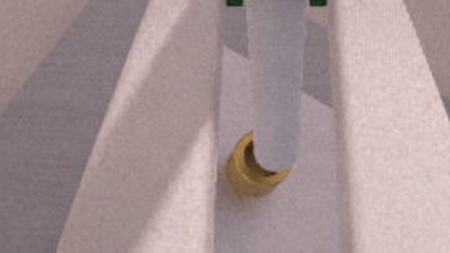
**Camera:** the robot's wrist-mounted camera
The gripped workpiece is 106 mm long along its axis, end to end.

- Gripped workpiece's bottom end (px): [276, 152]
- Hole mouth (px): [264, 156]
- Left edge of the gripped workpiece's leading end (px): [254, 152]
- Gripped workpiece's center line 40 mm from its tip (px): [276, 46]
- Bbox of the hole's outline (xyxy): [243, 137, 284, 176]
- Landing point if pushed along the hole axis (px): [262, 167]
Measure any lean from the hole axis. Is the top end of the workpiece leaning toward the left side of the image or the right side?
Left side
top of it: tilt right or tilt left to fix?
right
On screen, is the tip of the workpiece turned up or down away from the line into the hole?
down
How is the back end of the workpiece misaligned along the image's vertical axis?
Tilted up
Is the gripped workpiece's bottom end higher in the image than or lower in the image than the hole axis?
Lower
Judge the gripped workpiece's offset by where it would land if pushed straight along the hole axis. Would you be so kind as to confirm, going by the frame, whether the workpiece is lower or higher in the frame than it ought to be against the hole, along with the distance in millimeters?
Lower, 2.7 mm
